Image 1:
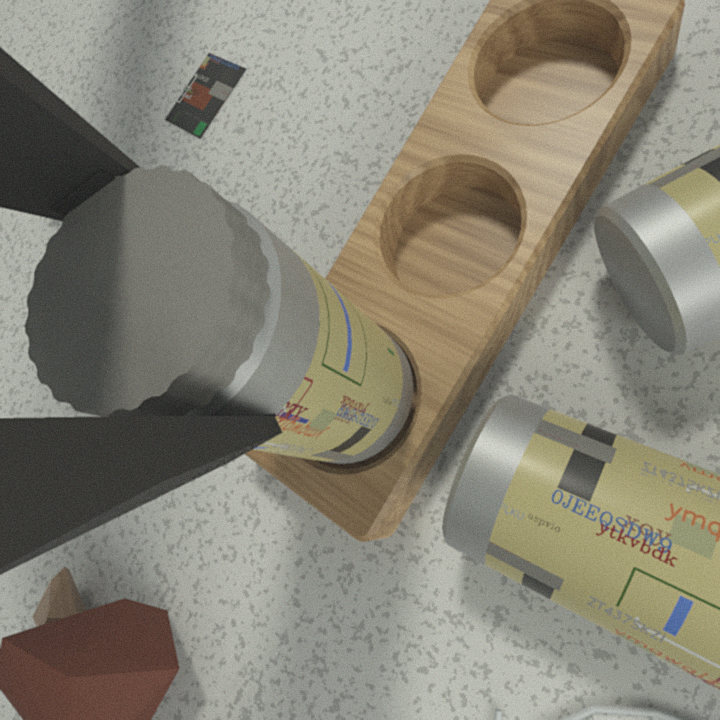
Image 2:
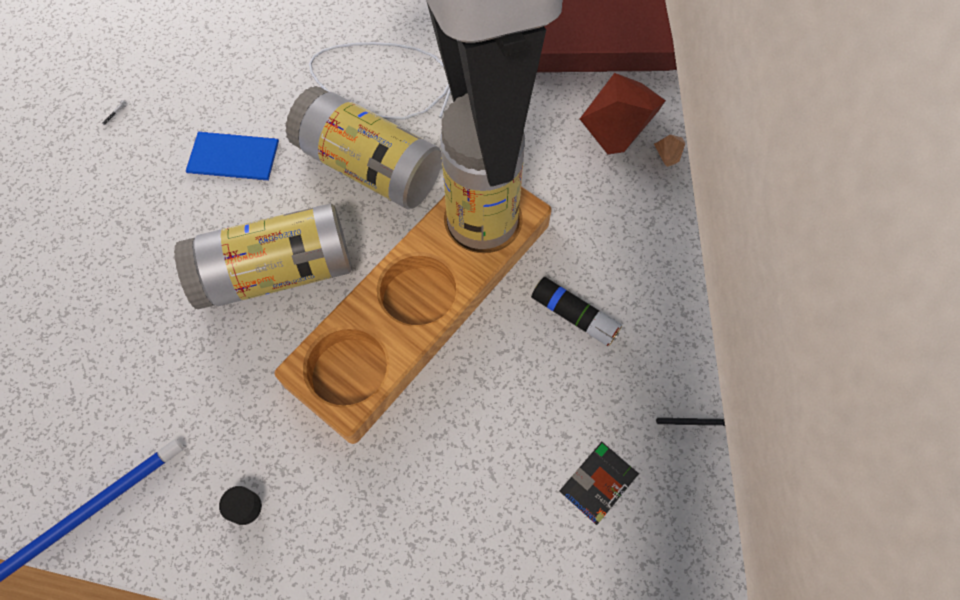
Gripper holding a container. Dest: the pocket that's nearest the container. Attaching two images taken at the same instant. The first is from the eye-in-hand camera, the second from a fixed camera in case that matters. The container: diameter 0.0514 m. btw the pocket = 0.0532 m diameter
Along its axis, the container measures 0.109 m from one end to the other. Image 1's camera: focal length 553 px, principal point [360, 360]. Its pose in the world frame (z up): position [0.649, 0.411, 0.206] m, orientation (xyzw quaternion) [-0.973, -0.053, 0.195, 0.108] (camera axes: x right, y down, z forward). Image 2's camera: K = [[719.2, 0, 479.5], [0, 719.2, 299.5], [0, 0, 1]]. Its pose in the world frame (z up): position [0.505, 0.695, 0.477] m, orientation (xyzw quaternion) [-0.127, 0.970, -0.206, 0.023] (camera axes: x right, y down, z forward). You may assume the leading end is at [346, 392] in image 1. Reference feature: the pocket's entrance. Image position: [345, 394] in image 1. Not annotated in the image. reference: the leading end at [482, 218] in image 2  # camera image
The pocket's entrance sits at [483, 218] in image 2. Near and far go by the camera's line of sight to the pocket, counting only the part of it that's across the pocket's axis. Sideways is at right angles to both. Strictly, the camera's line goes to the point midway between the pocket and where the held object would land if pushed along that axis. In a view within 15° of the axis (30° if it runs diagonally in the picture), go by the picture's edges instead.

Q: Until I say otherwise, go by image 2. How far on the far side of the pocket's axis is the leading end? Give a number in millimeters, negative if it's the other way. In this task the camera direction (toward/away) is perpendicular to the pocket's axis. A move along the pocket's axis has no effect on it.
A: -0.7

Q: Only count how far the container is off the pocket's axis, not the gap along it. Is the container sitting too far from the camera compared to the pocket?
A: No

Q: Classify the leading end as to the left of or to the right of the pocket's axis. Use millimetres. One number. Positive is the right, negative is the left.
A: -0.5

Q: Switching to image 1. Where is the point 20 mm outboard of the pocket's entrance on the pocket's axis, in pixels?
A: [322, 384]

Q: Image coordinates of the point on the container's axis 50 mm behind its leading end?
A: [279, 360]

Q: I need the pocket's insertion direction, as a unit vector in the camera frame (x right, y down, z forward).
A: [0.37, 0.23, 0.90]

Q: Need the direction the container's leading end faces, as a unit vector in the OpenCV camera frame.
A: [0.36, 0.24, 0.90]

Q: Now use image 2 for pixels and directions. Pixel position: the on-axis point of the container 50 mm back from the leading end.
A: [482, 180]

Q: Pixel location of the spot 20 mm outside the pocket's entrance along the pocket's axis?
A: [483, 203]

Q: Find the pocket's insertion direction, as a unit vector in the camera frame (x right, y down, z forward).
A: [-0.01, 0.41, 0.91]

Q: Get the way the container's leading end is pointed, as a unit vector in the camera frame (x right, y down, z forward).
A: [0.00, 0.40, 0.92]

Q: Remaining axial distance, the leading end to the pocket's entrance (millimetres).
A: 0.4 mm

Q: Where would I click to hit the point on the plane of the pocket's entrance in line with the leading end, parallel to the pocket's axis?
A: [482, 219]

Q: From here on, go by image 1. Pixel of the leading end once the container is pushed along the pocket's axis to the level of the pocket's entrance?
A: [346, 392]

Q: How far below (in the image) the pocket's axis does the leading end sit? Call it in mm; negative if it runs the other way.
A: -0.9

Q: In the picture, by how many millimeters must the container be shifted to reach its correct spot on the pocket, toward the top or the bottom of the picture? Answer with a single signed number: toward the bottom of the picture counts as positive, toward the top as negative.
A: +0.9 mm
